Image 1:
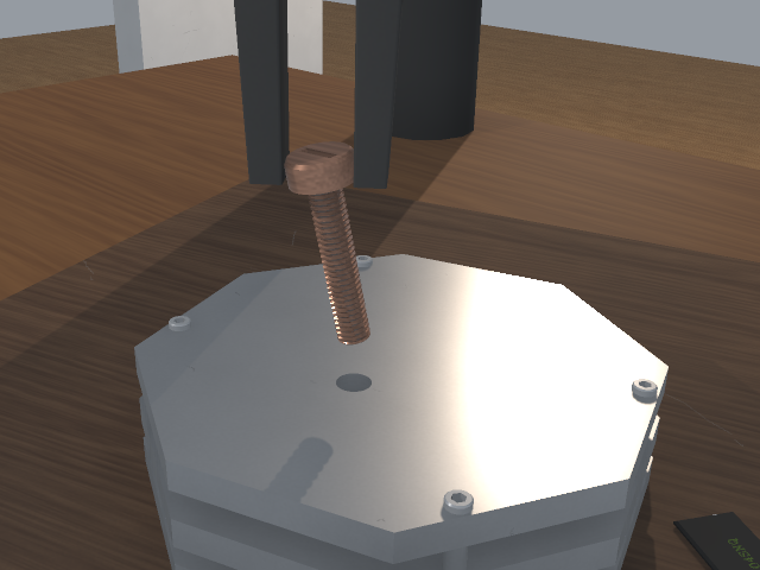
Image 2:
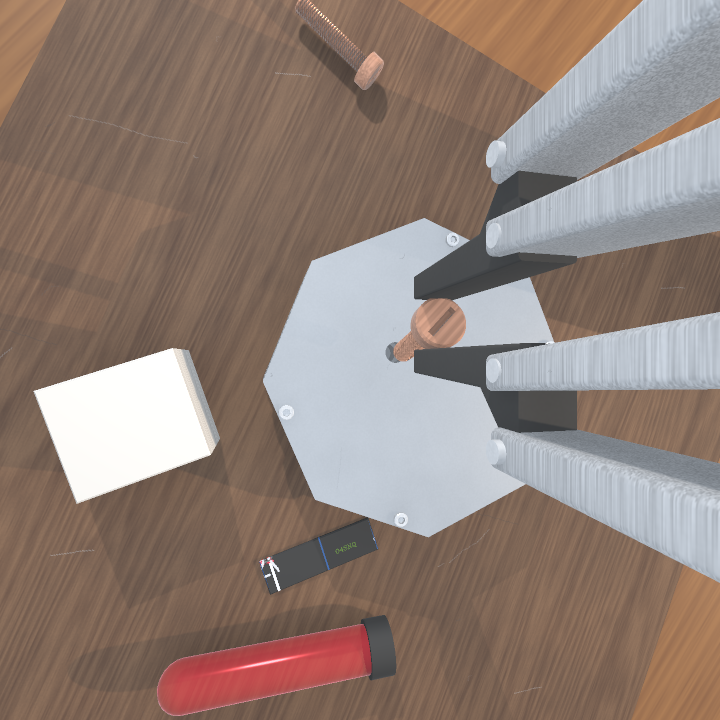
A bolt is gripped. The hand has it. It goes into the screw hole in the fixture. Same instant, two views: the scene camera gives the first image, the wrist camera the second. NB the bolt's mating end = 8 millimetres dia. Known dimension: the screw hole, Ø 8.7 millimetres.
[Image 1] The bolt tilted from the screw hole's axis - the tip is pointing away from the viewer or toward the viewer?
away

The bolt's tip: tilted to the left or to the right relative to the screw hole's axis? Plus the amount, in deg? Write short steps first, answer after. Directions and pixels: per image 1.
Tip at (354, 336)
30 mm back along its center line: (331, 219)
If it were straight, that would be at (355, 215)
The difference has a component of 24.5 px to the left
At about 4.57 px/mm, that's 24.5 / 4.57 = 5.4 mm
Its rear end leans asin(5.4 / 30) = 10° that way, so its tip points to the right
So: right, 10 degrees

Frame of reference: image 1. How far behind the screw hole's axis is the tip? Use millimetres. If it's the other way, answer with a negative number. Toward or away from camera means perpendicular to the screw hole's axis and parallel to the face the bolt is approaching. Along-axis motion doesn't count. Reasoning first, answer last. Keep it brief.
Image 1: tip at (354, 336), screw hole at (353, 382)
Image 2: tip at (402, 352), screw hole at (395, 352)
Let g be the gap along the axis, d the offset away from image 1's camera, and s the offset to the right in image 1
s ≈ 0.0 mm
In image 1 it looks 10.6 mm out along the axis: 0.86 g + 0.51 d = 10.6
In image 2 it looks 2.8 mm out along the axis: 0.29 g + 0.96 d + 0.01 s = 2.8
Solving: g = 12.9 mm, d = -1.0 mm
So: -1.0
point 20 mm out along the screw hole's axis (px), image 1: (354, 307)
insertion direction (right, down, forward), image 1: [-0.02, 0.91, 0.42]
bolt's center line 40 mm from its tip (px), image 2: (435, 326)
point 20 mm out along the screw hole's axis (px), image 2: (411, 351)
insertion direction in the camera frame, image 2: [-0.21, 0.00, 0.98]
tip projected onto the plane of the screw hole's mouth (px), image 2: (393, 352)
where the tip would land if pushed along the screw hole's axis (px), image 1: (353, 384)

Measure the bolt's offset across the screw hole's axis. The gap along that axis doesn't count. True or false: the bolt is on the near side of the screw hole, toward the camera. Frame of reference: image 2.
True

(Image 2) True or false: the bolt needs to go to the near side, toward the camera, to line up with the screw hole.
False
